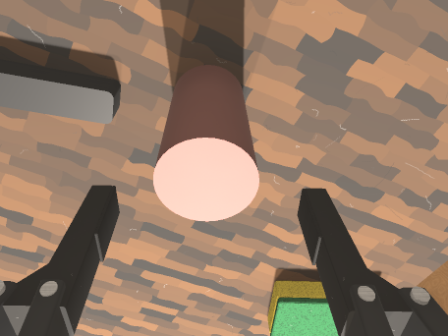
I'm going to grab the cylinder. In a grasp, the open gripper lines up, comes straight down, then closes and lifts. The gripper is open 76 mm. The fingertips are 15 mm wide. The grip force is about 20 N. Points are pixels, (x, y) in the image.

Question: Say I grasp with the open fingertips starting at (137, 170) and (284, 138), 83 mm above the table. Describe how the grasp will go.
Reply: It's held firmly, and lifts cleanly.
